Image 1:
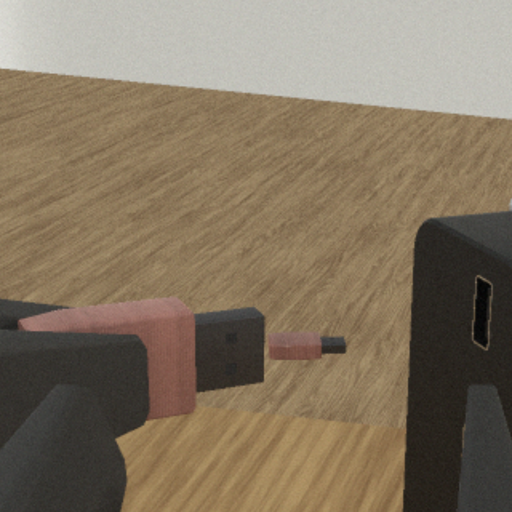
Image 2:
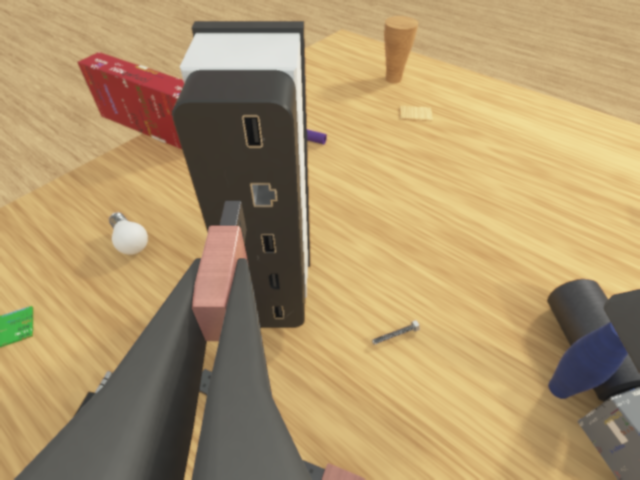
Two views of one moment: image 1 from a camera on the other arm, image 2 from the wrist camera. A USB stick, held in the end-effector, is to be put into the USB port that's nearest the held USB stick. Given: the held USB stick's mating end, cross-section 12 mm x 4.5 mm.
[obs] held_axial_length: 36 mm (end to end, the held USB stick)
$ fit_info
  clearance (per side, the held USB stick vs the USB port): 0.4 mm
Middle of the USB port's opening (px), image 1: (482, 312)
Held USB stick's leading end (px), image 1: (259, 344)
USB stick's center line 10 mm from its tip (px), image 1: (199, 352)
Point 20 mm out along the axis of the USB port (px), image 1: (384, 327)
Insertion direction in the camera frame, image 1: [0.82, -0.13, 0.56]
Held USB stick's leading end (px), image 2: (236, 215)
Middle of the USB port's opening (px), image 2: (252, 131)
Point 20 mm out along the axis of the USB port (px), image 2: (246, 166)
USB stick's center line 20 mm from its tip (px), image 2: (225, 270)
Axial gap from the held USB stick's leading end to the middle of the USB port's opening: 43 mm
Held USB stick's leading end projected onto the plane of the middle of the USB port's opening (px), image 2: (252, 131)
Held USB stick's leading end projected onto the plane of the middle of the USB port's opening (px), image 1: (482, 312)
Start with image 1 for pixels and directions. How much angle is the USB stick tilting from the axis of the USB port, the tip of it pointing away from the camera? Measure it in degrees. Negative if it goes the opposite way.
0
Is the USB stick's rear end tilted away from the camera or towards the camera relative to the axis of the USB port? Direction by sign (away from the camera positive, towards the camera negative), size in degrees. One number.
0
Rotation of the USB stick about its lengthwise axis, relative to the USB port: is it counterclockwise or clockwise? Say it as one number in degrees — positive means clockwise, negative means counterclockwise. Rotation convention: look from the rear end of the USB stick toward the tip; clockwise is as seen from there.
0
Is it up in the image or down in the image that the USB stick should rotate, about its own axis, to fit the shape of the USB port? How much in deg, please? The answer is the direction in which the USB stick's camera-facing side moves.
0°
